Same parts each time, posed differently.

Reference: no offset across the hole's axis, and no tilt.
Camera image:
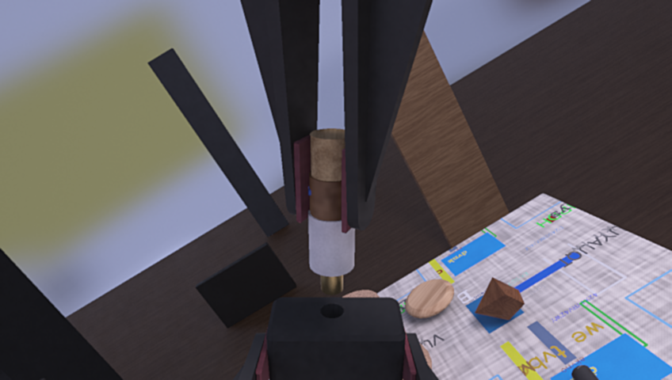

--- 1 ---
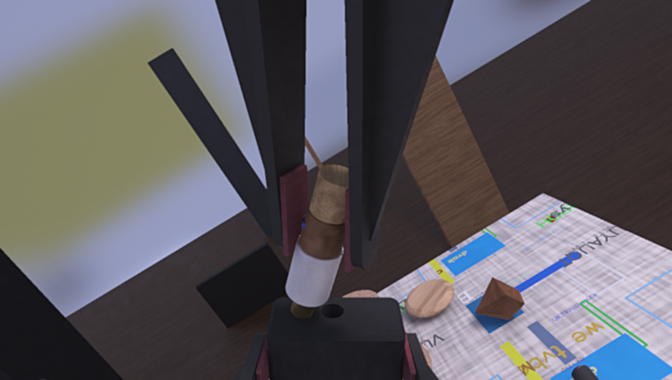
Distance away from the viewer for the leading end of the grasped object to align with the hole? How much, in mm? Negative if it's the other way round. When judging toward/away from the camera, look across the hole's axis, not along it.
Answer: 1.2
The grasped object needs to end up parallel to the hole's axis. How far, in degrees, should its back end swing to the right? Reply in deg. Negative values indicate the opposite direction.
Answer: -13
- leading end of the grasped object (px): (301, 311)

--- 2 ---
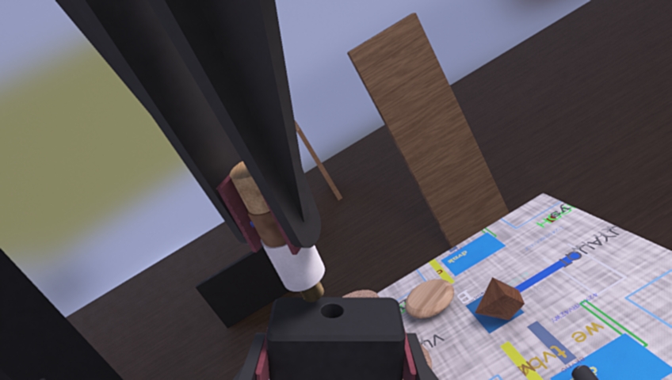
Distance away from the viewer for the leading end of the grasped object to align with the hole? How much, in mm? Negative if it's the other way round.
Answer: -3.2
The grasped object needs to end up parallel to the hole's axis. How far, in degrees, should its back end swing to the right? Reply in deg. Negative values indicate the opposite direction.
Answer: 19
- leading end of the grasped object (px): (313, 294)

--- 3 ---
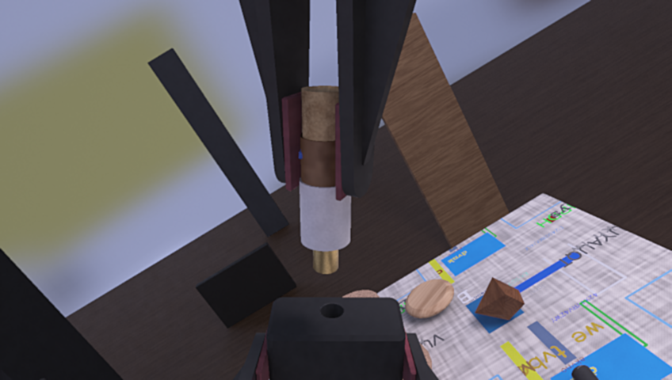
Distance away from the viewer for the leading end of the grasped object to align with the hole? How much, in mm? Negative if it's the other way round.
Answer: 8.2
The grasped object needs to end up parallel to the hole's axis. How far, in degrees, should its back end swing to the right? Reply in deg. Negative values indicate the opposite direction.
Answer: 0
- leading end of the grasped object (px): (325, 267)

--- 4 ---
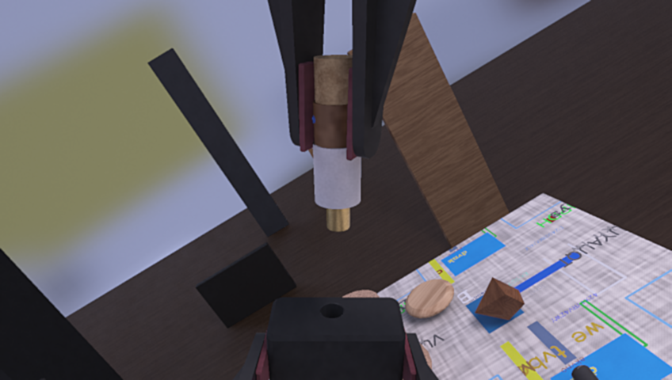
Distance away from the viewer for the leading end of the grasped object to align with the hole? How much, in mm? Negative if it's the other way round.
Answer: -4.0
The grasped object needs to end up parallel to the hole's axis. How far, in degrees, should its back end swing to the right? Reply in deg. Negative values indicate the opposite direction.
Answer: 1
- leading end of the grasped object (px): (338, 226)

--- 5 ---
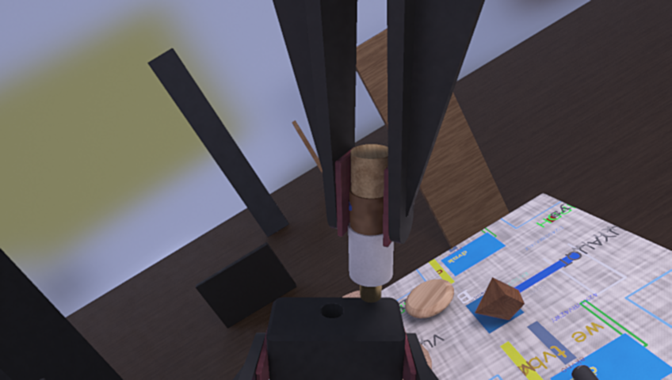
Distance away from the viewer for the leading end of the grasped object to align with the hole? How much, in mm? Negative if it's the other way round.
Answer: -3.6
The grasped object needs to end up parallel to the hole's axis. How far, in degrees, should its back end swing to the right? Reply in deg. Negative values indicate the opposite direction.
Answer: 2
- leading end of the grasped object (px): (370, 295)

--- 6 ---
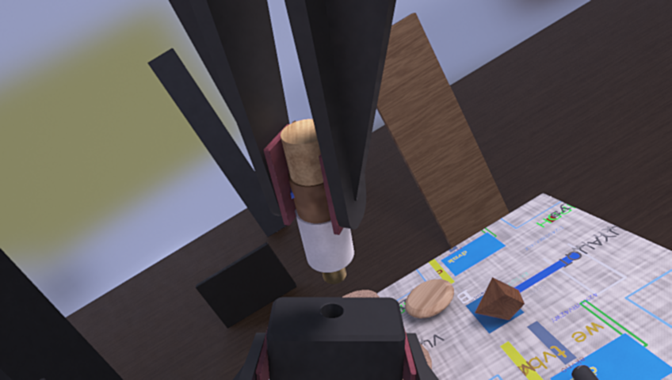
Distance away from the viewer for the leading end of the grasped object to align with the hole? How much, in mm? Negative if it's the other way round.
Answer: 3.2
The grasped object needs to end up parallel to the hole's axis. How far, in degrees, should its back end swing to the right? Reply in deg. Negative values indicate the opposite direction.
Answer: 8
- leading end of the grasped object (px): (334, 275)

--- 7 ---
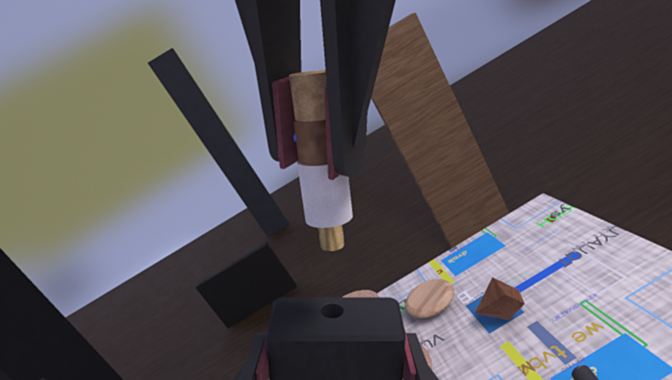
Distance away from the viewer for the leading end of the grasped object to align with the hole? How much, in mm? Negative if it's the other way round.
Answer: 1.6
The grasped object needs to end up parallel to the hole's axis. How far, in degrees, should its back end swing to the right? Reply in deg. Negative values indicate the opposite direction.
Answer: 6
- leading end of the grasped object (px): (332, 245)
